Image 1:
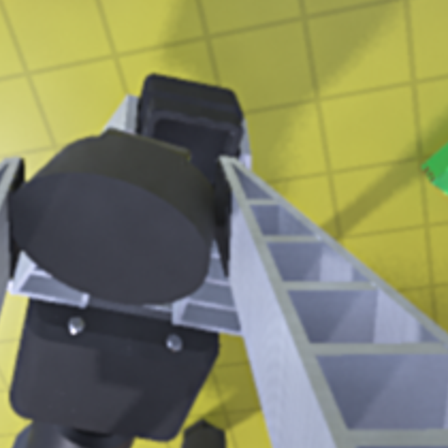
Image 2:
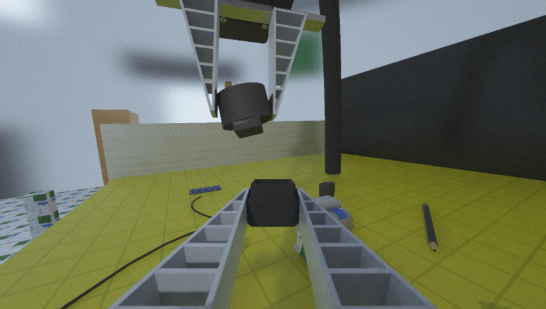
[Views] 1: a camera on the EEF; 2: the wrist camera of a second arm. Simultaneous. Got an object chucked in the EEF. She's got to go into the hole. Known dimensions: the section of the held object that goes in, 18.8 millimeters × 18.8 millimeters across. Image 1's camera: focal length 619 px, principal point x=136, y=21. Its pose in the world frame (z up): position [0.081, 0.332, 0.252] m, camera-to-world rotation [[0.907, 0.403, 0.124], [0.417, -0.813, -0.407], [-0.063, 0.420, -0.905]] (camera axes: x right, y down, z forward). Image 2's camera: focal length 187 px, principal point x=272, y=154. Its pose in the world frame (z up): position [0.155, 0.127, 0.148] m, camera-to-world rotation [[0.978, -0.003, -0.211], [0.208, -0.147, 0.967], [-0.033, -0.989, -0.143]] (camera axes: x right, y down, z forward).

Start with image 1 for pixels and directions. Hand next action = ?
Swing the object's tail end 10 degrees right and 13 degrees away from the camera, pivoting on its tip. Move the object 11.8 mm right and 15.1 mm away from the camera. Then slide it straight in.
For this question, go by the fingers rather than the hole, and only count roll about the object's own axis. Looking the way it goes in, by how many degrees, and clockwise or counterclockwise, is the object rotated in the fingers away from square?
It's rotated 13° clockwise away from square.
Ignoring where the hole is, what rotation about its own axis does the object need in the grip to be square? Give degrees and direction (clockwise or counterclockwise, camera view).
13° counterclockwise
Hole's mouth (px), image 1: x=187, y=160
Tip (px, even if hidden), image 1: x=139, y=177
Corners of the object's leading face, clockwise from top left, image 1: x=109, y=127, x=189, y=150, x=169, y=228, x=91, y=203
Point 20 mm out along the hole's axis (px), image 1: x=194, y=201
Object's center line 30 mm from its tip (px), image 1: x=107, y=236
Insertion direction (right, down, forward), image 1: [0.00, -0.29, 0.96]
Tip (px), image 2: x=249, y=132
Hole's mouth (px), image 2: x=272, y=181
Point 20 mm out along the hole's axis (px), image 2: x=272, y=149
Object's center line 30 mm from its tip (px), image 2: x=241, y=93
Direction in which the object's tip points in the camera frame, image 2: [0.23, 0.96, -0.17]
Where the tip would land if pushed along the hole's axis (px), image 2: x=249, y=179
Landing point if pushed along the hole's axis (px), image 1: x=138, y=113
